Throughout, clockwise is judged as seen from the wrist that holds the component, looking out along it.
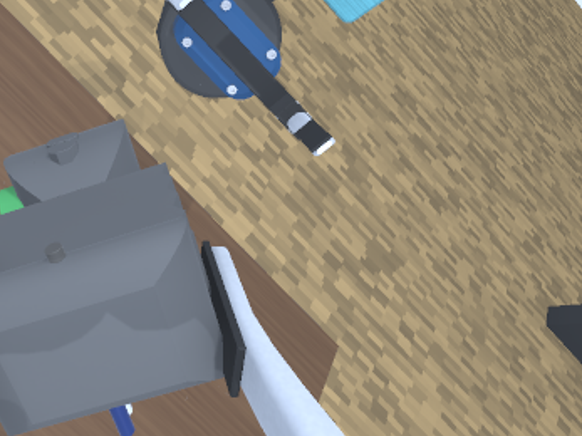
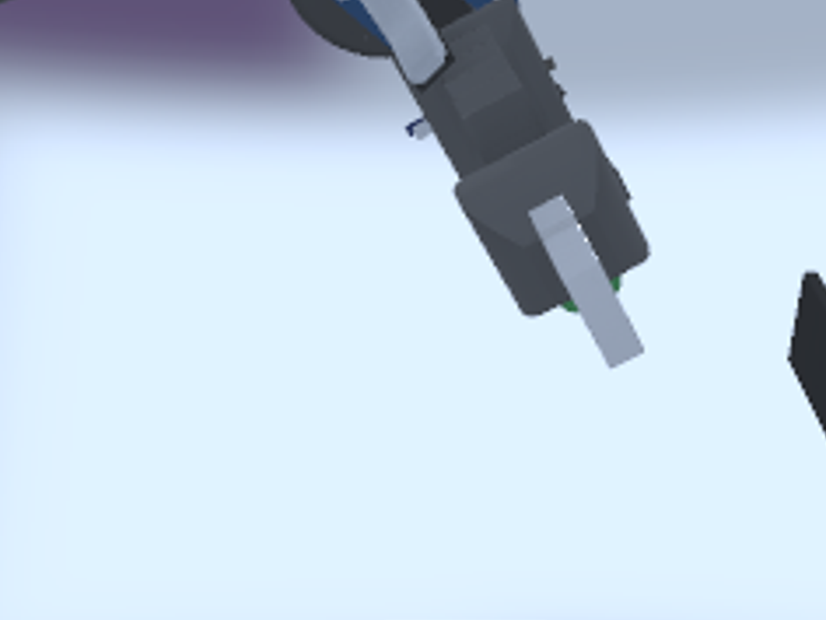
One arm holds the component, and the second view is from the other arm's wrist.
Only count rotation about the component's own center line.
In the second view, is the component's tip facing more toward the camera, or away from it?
toward
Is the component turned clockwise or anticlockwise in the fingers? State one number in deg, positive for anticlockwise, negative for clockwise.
19
